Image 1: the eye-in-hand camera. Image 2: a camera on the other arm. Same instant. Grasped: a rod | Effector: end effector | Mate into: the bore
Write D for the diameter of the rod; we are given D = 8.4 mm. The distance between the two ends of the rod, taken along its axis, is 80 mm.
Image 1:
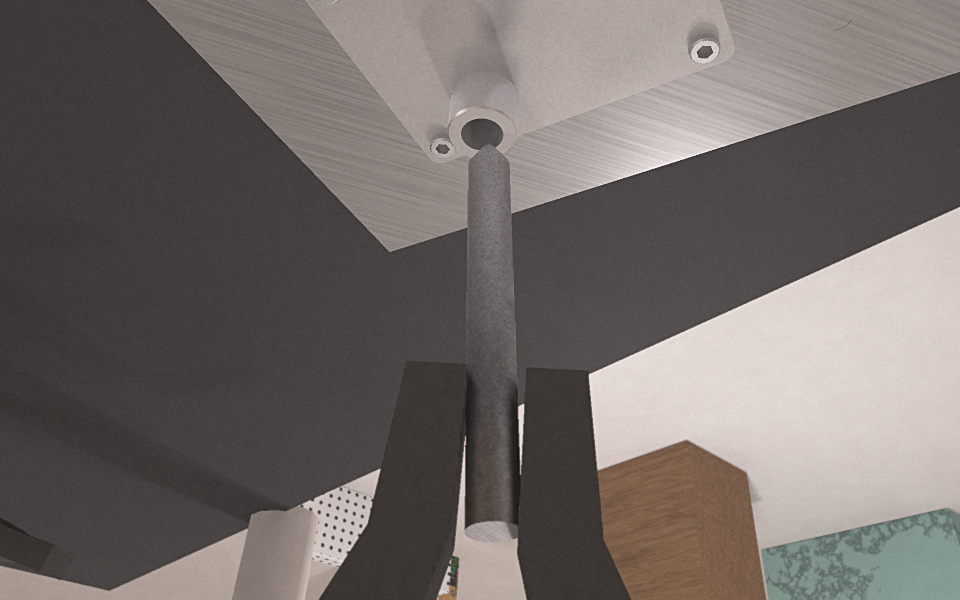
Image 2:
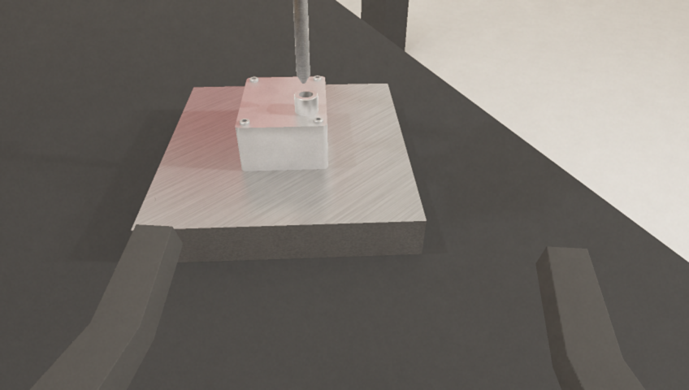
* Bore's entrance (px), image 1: (482, 134)
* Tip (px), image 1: (488, 149)
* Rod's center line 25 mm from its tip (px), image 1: (489, 242)
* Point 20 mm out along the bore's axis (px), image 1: (476, 204)
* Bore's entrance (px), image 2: (305, 94)
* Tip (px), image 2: (303, 82)
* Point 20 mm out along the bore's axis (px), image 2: (304, 64)
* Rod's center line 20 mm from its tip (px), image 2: (302, 51)
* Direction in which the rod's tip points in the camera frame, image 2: [-0.01, 0.83, 0.56]
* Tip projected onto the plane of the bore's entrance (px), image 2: (304, 92)
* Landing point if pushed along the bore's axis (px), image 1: (490, 127)
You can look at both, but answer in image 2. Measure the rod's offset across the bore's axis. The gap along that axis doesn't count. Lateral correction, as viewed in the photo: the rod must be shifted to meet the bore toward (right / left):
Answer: Right
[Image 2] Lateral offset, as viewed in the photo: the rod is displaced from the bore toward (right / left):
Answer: Left
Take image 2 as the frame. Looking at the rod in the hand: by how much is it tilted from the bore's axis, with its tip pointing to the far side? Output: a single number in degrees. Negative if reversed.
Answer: -3
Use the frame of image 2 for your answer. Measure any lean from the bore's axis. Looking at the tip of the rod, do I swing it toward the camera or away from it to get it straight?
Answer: Away
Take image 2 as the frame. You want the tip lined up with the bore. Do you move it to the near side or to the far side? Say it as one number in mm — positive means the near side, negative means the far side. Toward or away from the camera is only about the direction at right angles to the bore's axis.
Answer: 2.5
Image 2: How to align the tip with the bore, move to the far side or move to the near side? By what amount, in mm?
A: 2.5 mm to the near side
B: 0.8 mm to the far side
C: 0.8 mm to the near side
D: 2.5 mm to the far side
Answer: A
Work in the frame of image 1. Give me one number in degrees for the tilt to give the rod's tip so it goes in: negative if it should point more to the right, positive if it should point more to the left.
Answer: -3°
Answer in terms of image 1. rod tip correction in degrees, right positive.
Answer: 3
